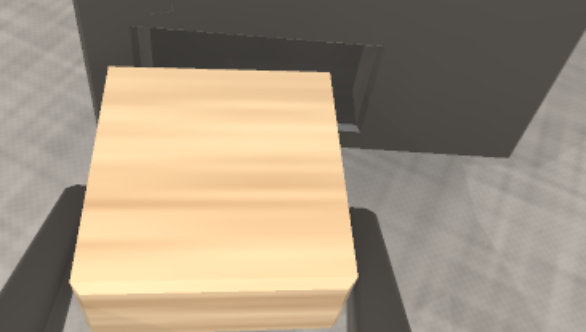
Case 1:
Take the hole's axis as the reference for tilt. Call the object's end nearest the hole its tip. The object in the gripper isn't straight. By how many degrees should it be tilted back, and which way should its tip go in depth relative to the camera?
3°, tip away from the camera

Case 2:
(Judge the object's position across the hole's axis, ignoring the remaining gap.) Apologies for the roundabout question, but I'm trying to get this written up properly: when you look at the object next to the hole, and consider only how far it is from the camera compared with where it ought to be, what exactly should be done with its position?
Move it closer to the camera

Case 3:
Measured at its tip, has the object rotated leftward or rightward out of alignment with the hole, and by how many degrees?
Leftward, 4°

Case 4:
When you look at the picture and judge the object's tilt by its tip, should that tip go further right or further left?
The tip should go further right.

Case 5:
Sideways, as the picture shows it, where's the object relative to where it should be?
Too far left

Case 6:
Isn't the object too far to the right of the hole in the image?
No

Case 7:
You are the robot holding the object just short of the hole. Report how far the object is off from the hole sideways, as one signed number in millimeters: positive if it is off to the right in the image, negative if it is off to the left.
-6.2 mm
